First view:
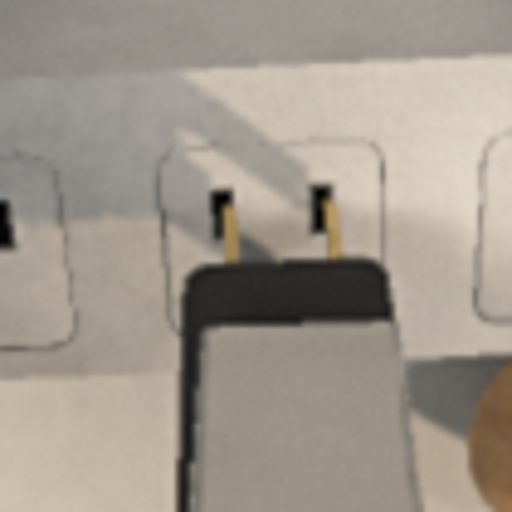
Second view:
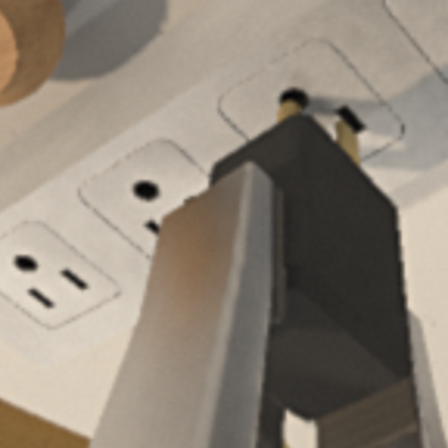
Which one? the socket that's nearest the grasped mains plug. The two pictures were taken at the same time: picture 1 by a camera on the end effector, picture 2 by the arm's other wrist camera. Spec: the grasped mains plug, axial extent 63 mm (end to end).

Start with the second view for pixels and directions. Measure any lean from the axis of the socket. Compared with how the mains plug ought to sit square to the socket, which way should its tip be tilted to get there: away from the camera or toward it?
Toward it
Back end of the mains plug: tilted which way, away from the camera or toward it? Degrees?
Toward the camera, 3°
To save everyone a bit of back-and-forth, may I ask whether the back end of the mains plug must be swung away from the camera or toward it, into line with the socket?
Away
